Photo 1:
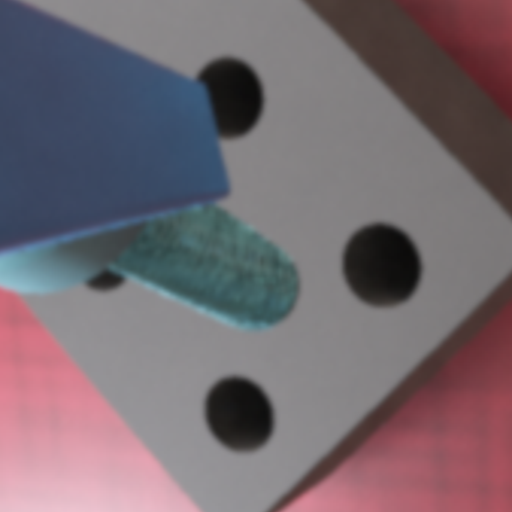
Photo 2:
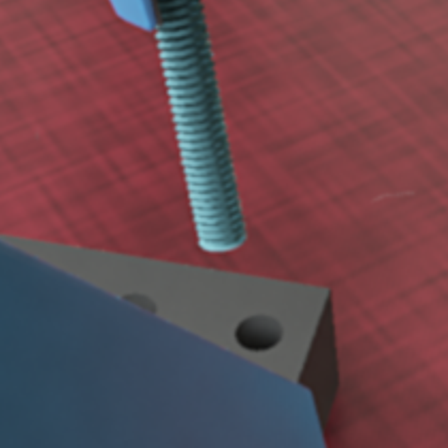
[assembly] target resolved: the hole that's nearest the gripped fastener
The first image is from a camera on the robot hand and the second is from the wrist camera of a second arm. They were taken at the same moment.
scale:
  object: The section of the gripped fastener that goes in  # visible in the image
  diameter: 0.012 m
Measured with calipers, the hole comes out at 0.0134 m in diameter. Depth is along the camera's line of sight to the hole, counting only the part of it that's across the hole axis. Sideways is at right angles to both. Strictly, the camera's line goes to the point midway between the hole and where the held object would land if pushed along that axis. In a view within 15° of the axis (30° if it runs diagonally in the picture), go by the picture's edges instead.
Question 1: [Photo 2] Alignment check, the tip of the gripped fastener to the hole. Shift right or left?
right
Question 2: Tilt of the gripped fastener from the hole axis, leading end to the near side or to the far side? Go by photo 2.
near side
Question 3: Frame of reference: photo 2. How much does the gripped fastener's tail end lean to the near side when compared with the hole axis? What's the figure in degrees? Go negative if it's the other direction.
-21.7
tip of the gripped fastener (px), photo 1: [258, 287]
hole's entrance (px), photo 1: [381, 265]
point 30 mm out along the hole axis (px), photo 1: [298, 300]
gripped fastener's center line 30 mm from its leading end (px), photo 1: [171, 238]
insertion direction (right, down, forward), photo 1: [0.39, -0.14, 0.91]
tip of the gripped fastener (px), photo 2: [223, 241]
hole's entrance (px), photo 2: [259, 332]
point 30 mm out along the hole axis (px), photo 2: [244, 252]
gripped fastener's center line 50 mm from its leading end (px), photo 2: [180, 24]
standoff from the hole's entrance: 34 mm
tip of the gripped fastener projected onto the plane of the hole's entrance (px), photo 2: [242, 333]
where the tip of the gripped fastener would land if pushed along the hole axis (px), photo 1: [357, 250]
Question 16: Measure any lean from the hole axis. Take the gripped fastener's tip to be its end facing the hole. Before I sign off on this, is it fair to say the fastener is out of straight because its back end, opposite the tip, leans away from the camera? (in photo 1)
No
